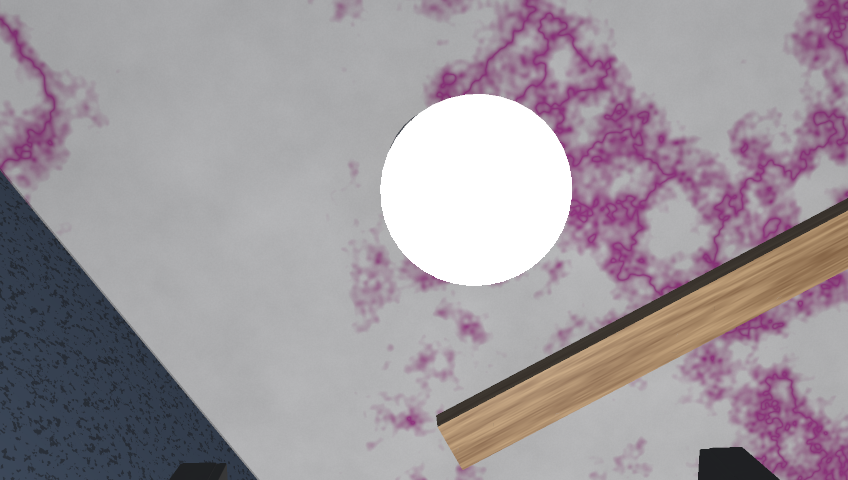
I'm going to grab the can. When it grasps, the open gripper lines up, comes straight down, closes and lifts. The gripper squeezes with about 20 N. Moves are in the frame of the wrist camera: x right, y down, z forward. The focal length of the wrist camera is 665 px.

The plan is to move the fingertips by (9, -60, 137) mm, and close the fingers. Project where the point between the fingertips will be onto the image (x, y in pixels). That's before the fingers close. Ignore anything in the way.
(466, 188)

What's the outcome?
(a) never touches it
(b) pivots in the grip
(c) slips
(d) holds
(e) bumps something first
d

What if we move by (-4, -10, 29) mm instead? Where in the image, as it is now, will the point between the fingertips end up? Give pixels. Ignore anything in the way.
(440, 385)

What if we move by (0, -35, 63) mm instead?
(450, 263)

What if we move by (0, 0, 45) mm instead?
(453, 411)
